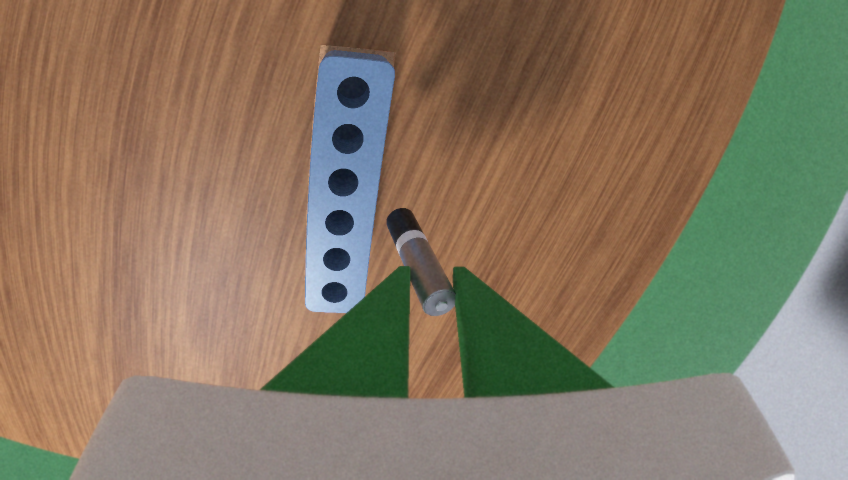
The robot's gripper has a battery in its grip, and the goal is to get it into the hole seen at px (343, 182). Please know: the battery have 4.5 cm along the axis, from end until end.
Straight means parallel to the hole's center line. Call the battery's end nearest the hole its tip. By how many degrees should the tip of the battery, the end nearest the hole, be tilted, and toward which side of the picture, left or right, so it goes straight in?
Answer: 7° to the right

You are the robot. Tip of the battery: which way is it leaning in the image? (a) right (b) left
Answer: b

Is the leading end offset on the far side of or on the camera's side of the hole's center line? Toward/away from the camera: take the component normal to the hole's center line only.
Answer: far side

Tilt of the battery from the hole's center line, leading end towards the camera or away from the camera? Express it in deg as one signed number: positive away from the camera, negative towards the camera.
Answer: -7

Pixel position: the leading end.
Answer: (400, 219)

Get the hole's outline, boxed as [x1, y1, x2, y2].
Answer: [328, 168, 358, 196]

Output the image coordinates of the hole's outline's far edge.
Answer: (345, 196)

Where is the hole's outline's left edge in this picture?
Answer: (328, 185)

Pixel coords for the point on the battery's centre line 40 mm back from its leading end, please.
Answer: (436, 294)

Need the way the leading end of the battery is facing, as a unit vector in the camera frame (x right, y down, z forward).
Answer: [-0.31, -0.58, 0.75]

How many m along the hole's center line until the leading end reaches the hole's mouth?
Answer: 0.015 m

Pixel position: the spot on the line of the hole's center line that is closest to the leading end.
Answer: (343, 199)

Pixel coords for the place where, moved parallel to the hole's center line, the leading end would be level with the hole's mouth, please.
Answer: (395, 202)

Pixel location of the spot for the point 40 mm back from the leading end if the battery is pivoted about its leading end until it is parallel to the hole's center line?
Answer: (418, 285)
